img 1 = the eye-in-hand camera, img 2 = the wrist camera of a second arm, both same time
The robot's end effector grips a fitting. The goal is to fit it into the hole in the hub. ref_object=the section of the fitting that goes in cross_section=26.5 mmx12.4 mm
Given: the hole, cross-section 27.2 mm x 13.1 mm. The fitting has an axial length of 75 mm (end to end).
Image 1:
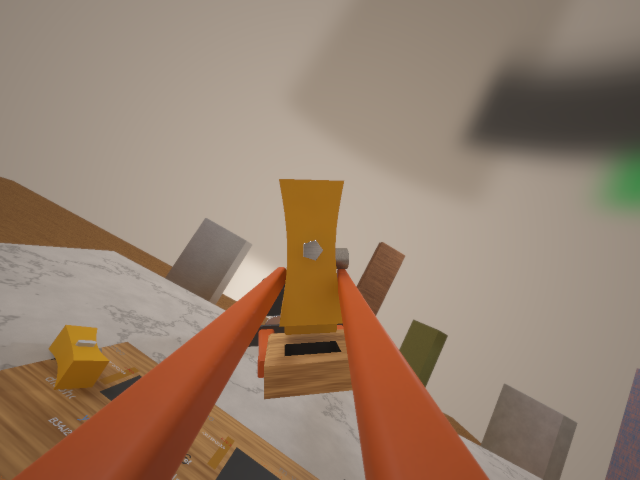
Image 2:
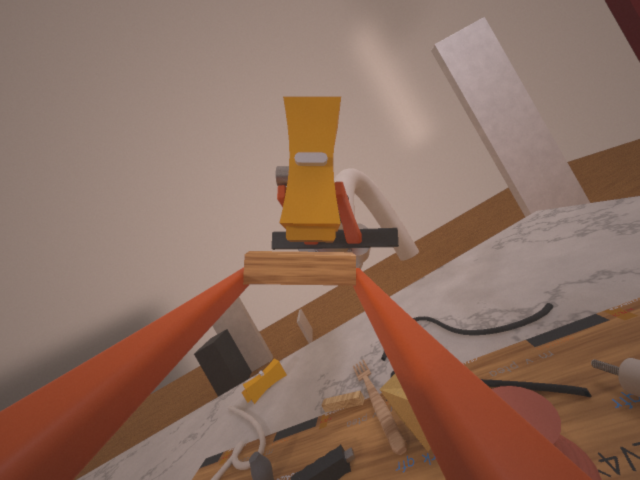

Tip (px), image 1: (310, 329)
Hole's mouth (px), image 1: (311, 348)
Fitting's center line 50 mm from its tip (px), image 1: (309, 234)
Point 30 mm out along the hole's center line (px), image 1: (311, 287)
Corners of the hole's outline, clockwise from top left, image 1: (284, 344), (335, 340), (341, 351), (284, 356)
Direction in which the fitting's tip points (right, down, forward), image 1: [0.00, 1.00, -0.01]
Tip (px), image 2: (311, 241)
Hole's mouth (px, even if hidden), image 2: (310, 253)
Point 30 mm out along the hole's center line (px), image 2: (311, 203)
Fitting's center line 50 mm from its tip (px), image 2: (312, 155)
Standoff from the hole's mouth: 7 mm
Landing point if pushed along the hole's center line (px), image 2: (310, 253)
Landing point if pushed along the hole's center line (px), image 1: (310, 342)
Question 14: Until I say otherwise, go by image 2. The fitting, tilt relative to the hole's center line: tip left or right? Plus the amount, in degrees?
0.0 deg
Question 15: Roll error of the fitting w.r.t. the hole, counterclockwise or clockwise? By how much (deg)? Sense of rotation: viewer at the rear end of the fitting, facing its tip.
Clockwise, 1.5 deg
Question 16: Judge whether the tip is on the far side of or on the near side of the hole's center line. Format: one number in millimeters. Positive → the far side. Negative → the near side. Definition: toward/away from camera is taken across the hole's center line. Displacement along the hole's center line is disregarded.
-7
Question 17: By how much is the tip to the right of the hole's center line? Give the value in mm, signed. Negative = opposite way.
0
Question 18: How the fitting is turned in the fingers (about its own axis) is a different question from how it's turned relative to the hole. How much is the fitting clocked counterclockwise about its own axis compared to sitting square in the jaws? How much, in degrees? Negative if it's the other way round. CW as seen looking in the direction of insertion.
8.7
